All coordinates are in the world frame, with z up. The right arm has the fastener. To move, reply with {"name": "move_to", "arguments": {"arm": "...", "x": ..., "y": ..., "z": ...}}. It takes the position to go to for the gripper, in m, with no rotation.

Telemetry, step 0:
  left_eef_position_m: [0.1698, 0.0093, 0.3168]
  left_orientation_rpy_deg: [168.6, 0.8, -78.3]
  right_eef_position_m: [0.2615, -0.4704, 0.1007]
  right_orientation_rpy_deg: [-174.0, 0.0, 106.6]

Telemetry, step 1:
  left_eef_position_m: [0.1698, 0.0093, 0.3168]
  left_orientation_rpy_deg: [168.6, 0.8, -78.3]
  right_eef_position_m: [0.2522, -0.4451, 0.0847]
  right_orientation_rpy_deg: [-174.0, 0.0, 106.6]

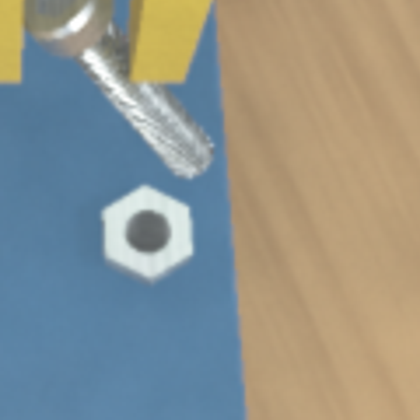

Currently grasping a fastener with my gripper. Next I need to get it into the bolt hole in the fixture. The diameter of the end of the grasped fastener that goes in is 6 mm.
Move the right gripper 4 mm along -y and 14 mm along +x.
{"name": "move_to", "arguments": {"arm": "right", "x": 0.2662, "y": -0.4491, "z": 0.0847}}
